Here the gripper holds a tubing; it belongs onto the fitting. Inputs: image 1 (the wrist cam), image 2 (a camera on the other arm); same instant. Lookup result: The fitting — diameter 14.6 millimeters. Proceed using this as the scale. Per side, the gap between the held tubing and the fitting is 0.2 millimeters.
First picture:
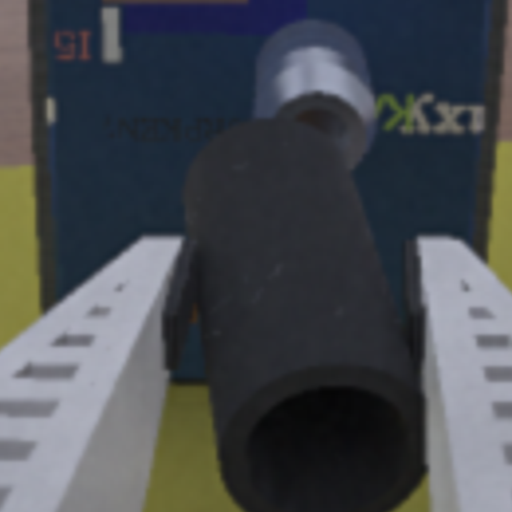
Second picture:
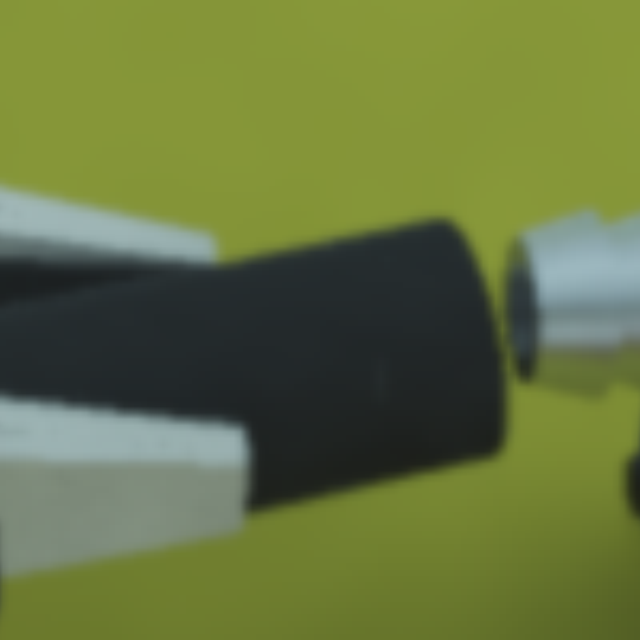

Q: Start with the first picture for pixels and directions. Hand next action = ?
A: Swing the tubing's rear end 5.9° left and 6.6° closer to the camera, pivoting on its leading end. Move the tubing 5.9 mm right and 5.6 mm closer to the camera. Then guide it straight on.
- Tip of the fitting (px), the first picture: [317, 138]
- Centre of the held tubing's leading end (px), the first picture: [268, 192]
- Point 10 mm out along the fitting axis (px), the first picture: [319, 170]
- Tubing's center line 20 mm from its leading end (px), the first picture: [289, 285]
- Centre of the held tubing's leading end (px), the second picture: [469, 337]
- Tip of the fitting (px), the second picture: [520, 310]
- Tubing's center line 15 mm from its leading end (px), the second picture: [286, 377]
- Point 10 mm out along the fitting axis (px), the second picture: [391, 318]
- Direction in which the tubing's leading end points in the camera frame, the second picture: [0.95, -0.22, 0.22]
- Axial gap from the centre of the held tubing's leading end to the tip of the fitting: 2.3 mm
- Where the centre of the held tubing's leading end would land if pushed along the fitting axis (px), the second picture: [497, 335]
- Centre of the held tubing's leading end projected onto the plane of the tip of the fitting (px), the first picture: [267, 185]
